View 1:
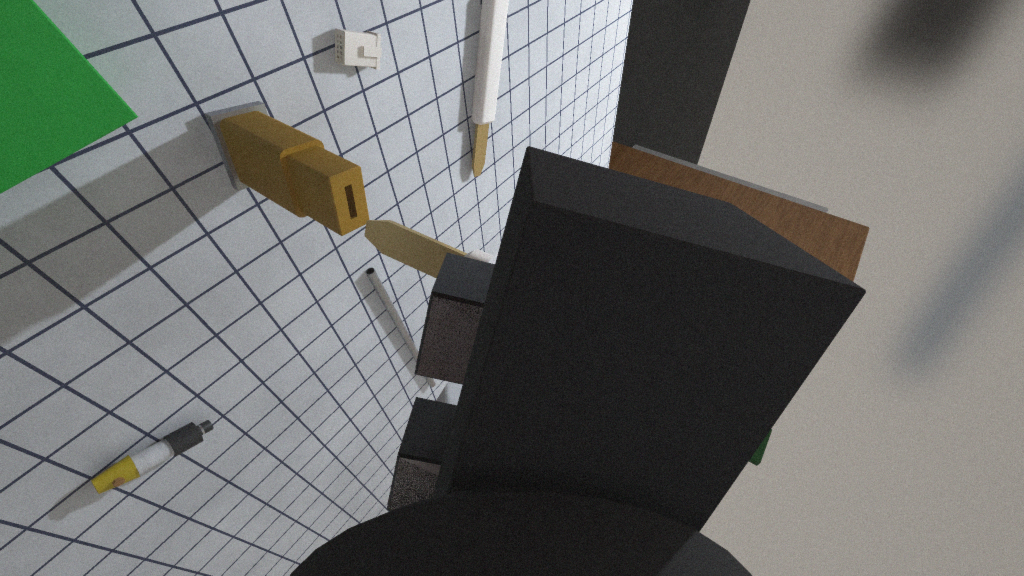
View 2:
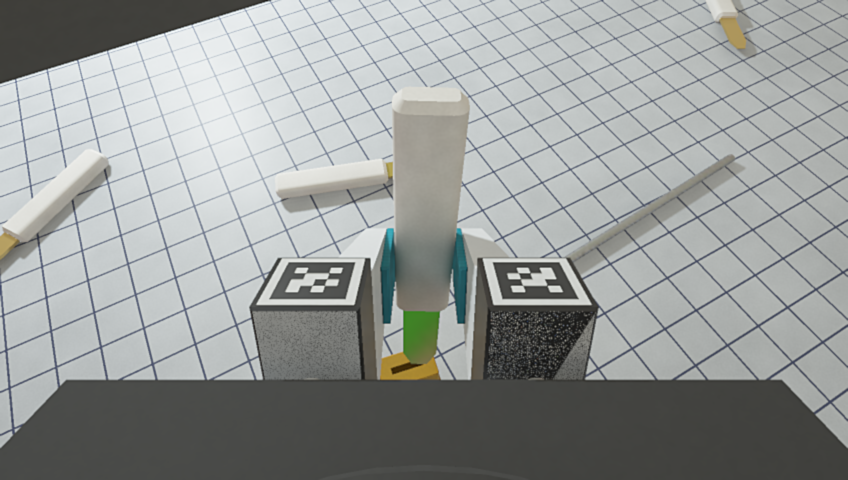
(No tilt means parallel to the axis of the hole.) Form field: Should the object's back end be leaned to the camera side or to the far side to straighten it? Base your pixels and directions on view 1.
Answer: The back end should be leaned 12.9° to the camera side.
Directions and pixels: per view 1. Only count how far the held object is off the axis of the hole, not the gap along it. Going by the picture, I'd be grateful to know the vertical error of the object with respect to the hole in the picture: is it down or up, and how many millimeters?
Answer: Down, 5.1 mm
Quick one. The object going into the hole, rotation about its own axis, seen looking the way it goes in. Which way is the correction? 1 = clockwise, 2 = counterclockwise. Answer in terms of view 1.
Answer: 2
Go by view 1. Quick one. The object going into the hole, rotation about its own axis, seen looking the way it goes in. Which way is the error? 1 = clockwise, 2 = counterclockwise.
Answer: 1
